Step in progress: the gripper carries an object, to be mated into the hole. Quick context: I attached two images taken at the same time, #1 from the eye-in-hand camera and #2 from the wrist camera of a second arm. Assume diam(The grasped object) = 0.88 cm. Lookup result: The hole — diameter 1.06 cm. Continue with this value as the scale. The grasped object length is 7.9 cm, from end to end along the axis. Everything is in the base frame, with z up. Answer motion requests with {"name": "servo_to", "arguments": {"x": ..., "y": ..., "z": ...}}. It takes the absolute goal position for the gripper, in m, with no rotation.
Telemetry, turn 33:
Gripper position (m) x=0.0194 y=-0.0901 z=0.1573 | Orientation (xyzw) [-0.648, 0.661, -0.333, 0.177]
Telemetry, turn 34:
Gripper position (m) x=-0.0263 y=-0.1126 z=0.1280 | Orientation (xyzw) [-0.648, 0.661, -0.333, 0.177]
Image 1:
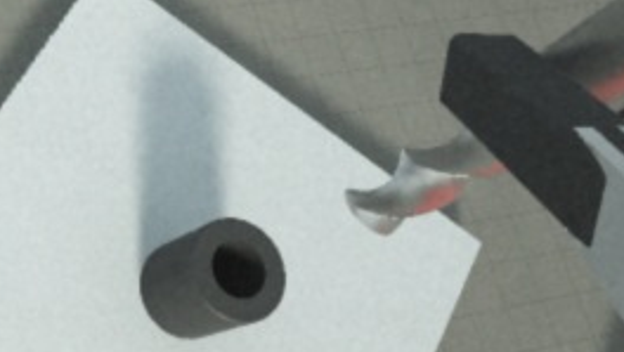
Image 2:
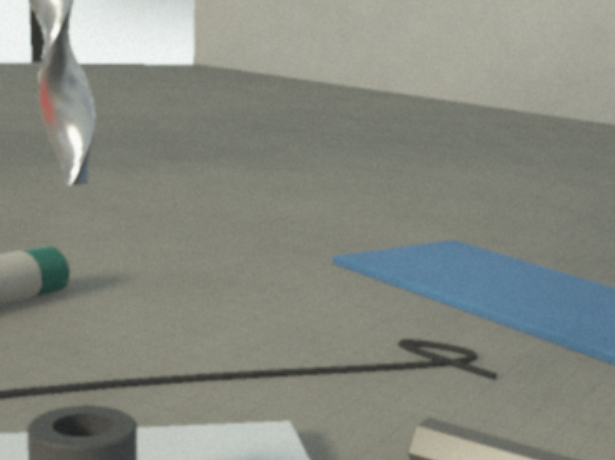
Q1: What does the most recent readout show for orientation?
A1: [-0.648, 0.661, -0.333, 0.177]
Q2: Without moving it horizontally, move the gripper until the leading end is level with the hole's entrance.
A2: {"name": "servo_to", "arguments": {"x": -0.0263, "y": -0.1126, "z": 0.0839}}
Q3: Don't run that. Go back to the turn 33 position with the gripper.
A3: {"name": "servo_to", "arguments": {"x": 0.0194, "y": -0.0901, "z": 0.1573}}
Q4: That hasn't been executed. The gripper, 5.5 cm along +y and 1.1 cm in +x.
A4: {"name": "servo_to", "arguments": {"x": -0.0153, "y": -0.0576, "z": 0.1280}}
